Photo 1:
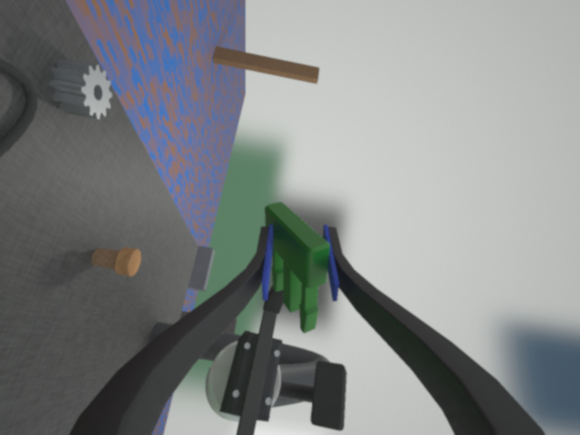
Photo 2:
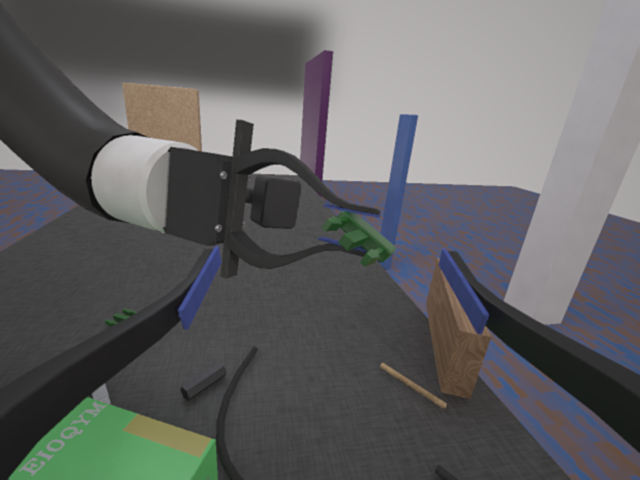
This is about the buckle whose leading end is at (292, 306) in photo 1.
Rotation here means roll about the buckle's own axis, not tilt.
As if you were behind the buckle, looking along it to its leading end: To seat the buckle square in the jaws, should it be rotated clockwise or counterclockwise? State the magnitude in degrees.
Clockwise, 28°
